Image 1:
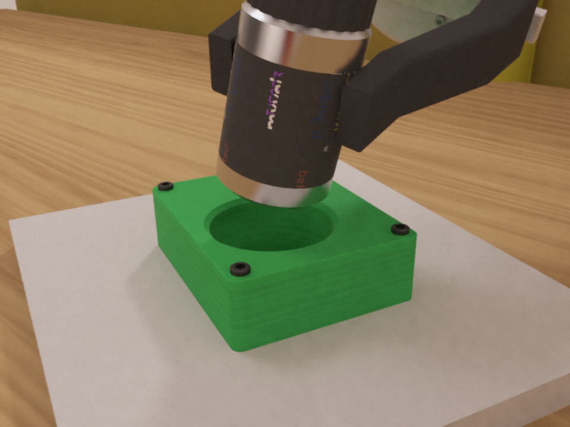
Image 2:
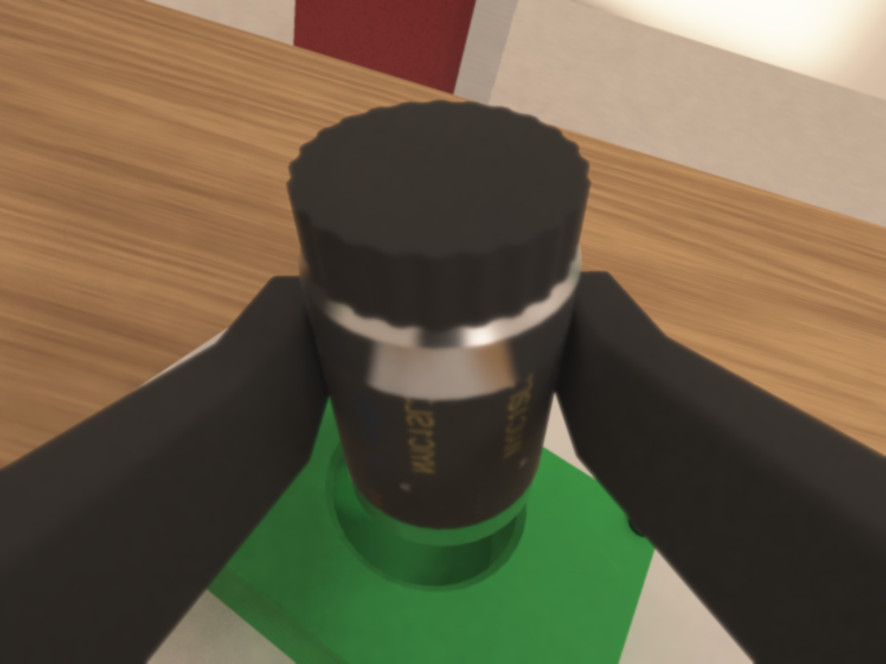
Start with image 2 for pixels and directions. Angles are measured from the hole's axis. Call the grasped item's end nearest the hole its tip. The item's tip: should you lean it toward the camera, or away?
toward
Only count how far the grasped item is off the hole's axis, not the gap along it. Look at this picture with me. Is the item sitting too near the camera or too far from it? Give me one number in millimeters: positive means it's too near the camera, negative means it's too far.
+1.3 mm
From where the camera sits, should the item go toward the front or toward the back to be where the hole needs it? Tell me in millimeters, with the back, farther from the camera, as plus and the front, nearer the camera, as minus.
+1.3 mm
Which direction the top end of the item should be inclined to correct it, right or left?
It should be inclined to the right.
